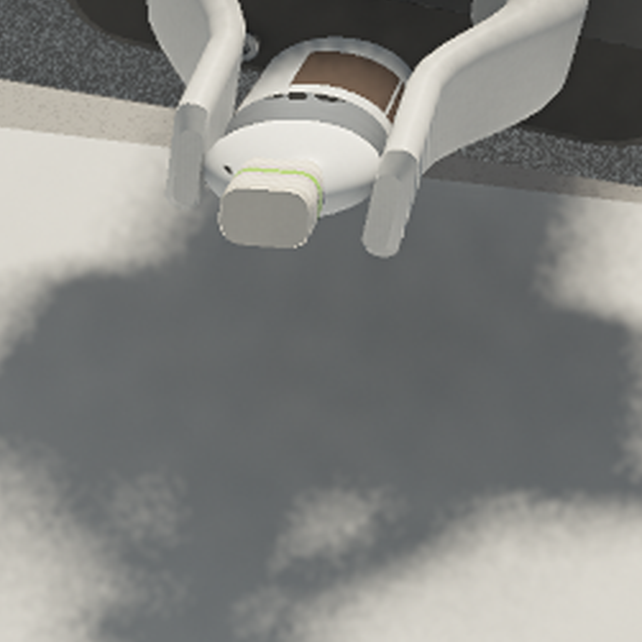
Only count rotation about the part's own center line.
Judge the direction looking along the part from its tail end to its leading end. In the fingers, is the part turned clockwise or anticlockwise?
Clockwise
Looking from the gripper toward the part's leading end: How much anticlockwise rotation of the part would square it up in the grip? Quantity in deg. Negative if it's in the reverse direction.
9
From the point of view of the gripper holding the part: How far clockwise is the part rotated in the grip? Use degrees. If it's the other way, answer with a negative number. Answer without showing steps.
9
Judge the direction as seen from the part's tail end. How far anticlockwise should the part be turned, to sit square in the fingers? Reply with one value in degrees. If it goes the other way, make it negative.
9
